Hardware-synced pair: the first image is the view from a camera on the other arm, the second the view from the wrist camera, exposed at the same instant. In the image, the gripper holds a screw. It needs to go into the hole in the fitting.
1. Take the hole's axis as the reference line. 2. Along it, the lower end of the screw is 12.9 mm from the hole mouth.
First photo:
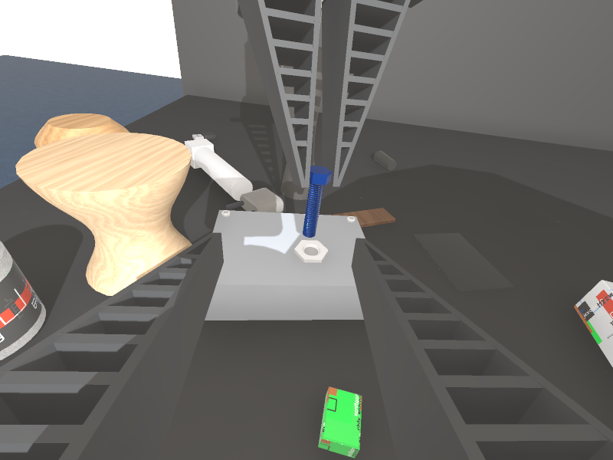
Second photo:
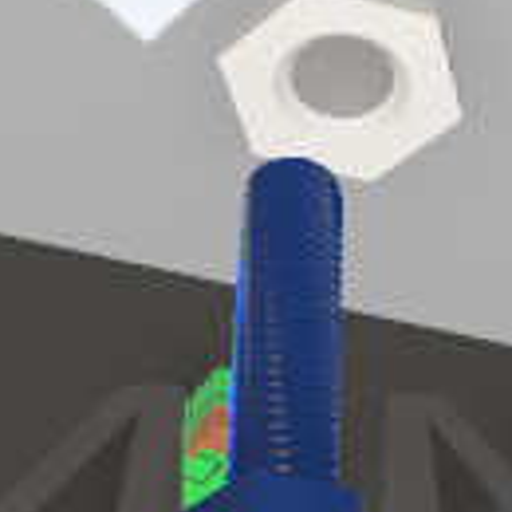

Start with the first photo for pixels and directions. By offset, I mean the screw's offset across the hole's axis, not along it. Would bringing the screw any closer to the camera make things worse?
Yes

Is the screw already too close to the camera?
Yes

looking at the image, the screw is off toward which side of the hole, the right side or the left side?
the left side

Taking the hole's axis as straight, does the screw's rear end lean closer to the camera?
No

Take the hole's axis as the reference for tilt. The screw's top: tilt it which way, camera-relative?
Toward the camera.

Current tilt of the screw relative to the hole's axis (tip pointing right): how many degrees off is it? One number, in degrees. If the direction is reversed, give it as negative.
-0.3
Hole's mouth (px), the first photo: [311, 249]
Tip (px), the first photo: [308, 234]
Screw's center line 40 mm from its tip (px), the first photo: [319, 170]
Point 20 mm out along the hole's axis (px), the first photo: [315, 223]
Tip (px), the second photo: [293, 192]
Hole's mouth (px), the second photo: [341, 88]
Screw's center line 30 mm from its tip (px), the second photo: [281, 477]
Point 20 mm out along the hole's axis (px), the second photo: [333, 253]
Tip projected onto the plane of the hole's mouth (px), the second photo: [300, 89]
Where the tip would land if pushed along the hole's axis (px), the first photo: [306, 250]

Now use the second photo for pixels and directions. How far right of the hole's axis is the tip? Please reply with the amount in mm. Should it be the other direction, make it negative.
-3.5

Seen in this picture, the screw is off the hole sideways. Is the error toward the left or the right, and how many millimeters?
Toward the left, 3.5 mm
